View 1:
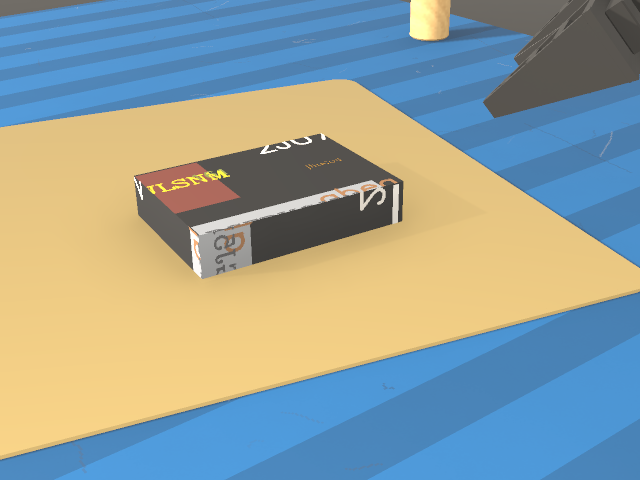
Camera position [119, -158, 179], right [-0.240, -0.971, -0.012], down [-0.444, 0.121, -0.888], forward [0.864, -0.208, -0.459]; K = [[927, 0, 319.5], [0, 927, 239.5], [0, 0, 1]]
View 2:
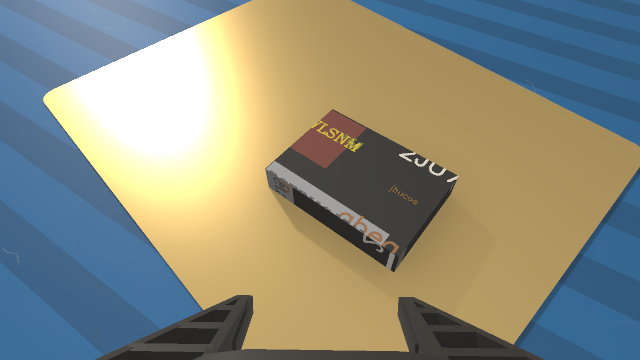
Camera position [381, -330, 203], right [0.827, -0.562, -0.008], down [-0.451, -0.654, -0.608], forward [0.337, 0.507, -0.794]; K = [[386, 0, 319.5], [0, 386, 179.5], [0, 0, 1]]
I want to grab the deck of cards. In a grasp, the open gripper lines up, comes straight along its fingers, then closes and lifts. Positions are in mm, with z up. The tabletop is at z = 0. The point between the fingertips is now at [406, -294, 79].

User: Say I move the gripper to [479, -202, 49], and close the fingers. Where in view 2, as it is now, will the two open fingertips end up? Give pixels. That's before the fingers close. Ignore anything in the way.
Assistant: [296, 120] and [379, 120]

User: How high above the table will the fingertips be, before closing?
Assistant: 49 mm

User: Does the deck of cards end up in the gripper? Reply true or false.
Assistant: false
